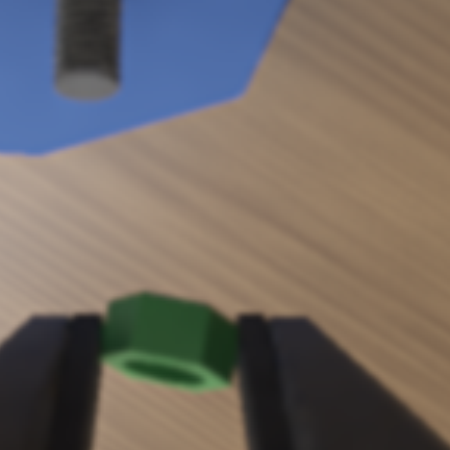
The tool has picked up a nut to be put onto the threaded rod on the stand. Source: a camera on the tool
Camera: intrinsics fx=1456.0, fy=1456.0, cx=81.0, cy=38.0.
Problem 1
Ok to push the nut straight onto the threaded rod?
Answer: No. Swing the nut's back end 11.1 deg right, pivoting on its leading end. Shift the nut 7.5 mm left and 5.3 mm to the near side. Then guide it straight on.
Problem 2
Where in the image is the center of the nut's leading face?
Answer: x=175, y=311
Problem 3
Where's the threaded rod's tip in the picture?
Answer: x=86, y=88
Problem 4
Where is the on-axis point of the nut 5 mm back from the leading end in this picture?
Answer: x=163, y=371
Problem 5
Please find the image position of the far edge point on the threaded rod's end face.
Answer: x=87, y=102
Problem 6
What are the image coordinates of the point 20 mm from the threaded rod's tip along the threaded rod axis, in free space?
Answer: x=81, y=322
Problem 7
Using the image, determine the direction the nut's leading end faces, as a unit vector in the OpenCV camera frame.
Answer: [0.21, -0.89, 0.41]
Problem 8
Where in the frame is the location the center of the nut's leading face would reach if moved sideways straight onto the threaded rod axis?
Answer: x=82, y=291
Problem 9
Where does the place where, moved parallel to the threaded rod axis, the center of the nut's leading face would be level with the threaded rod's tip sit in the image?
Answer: x=174, y=114
